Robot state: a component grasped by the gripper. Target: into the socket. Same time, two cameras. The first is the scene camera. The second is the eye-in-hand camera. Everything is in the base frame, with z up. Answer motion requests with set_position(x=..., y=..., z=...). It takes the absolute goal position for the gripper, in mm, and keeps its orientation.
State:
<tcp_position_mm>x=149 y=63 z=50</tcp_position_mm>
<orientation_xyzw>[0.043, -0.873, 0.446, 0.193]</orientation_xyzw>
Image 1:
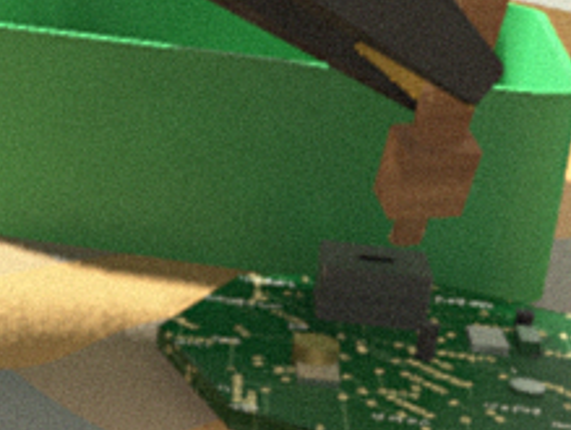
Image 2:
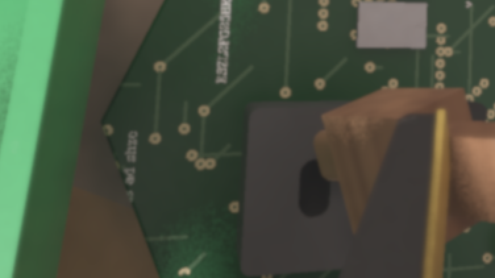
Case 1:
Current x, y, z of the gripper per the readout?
x=149 y=63 z=50
